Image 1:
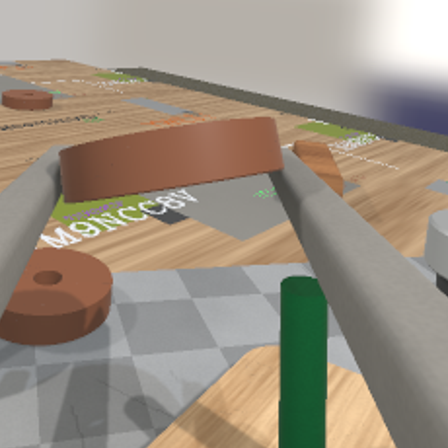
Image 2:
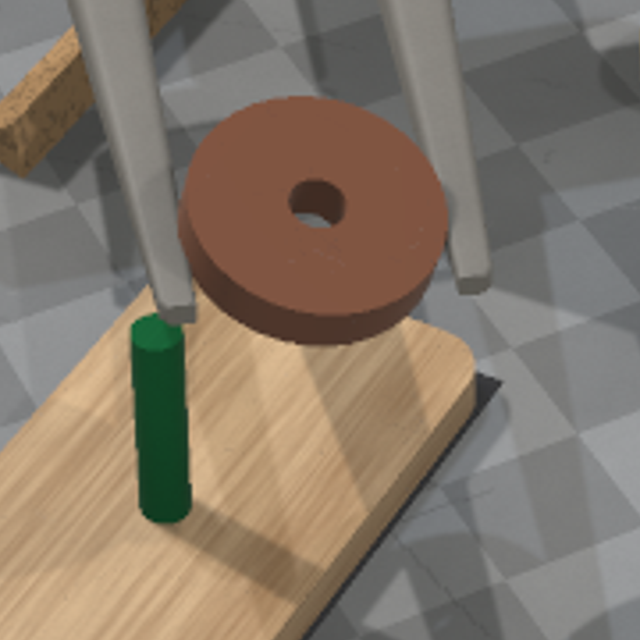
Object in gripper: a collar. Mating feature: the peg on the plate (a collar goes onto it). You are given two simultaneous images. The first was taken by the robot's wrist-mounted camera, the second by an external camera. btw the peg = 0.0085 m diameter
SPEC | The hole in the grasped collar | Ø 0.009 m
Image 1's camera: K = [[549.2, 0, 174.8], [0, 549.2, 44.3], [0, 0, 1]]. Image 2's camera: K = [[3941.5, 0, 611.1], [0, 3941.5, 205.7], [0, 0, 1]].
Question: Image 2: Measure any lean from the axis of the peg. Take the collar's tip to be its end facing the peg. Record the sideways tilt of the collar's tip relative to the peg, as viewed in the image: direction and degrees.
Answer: Left, 10°

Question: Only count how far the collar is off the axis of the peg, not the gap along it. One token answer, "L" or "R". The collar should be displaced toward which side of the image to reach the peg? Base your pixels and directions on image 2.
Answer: L

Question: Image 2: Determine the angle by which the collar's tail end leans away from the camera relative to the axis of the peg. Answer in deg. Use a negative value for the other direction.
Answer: -14

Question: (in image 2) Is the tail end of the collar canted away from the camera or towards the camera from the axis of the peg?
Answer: Towards
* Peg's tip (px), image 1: [304, 285]
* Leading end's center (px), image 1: [175, 186]
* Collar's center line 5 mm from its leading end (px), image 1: [171, 158]
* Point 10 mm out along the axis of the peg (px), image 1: [305, 231]
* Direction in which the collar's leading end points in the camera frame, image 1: [0.15, 0.96, -0.23]
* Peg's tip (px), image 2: [156, 331]
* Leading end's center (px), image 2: [307, 237]
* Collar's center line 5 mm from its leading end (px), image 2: [313, 218]
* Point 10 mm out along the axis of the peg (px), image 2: [153, 284]
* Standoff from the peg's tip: 18 mm
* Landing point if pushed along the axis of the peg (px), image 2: [308, 321]
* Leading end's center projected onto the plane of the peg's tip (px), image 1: [174, 281]

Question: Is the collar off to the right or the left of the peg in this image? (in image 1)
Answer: The left

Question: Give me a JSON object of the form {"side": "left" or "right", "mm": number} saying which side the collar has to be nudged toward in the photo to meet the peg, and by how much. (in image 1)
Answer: {"side": "right", "mm": 24}
